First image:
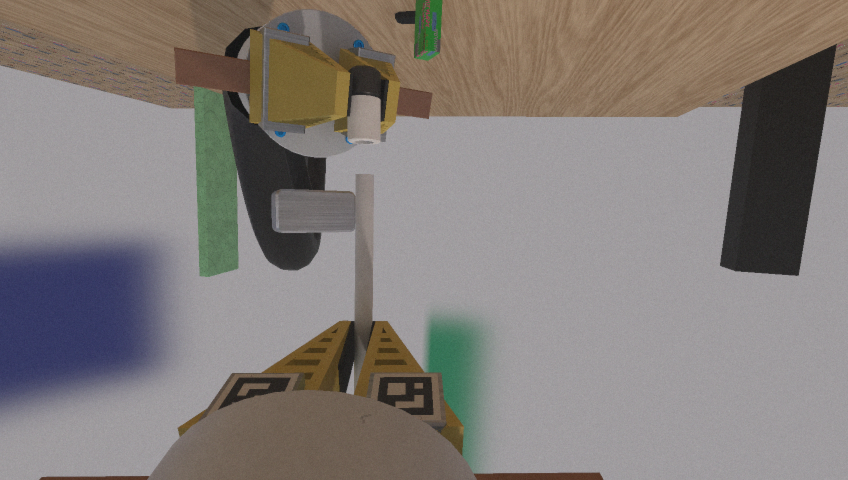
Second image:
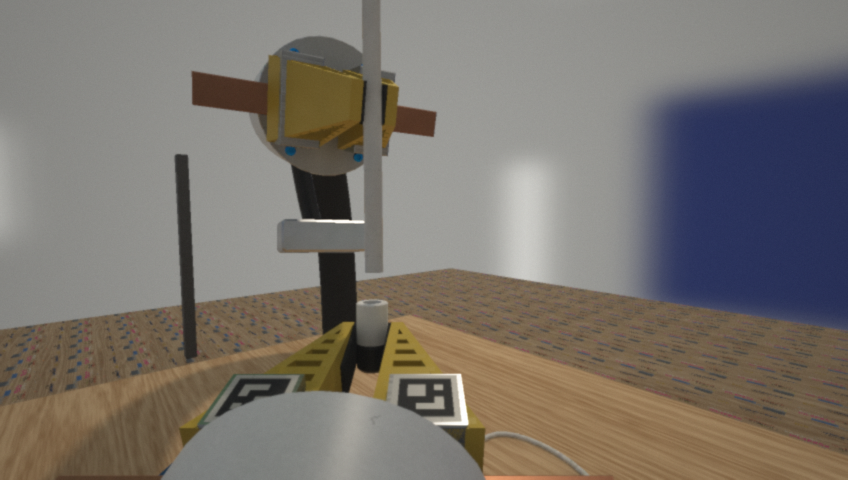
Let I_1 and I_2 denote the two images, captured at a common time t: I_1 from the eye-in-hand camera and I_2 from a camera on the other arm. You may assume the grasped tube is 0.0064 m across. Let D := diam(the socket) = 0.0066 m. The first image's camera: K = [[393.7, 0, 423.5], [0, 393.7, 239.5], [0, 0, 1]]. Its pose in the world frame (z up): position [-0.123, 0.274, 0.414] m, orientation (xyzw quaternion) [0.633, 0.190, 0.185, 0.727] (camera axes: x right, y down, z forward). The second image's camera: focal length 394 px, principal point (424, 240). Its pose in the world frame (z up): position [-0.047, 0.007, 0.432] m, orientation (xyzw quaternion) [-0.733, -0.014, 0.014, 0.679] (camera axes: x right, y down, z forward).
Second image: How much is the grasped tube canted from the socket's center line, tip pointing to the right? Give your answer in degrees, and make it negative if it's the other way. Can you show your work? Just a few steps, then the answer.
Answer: Tip at (374, 272)
50 mm back along its center line: (372, 129)
If it were straight, that would be at (373, 128)
The difference has a component of 1.1 px to the left
At about 2.9 px/mm, that's 1.1 / 2.9 = 0.4 mm
Its rear end leans asin(0.4 / 50) = 0° that way
Final answer: 0
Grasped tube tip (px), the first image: (364, 174)
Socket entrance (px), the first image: (364, 142)
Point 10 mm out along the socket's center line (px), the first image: (363, 171)
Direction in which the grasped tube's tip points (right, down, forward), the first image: [0.02, -1.00, -0.07]
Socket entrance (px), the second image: (372, 302)
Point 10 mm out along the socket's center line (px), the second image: (372, 274)
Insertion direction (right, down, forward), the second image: [0.00, 1.00, 0.03]
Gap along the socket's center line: 10.8 mm
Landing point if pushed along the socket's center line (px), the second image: (374, 302)
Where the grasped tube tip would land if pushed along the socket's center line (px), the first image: (365, 143)
